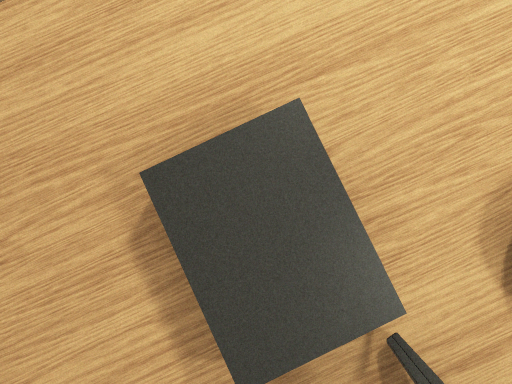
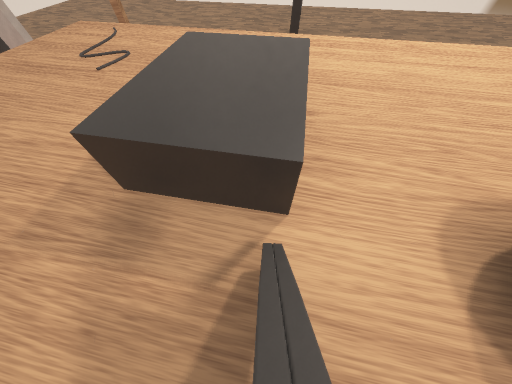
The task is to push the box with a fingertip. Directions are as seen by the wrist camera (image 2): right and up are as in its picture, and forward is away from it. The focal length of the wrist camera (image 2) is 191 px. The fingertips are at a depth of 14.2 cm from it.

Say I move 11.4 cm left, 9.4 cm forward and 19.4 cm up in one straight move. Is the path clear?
No.

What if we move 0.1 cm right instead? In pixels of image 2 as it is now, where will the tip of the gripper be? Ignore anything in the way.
[273, 251]
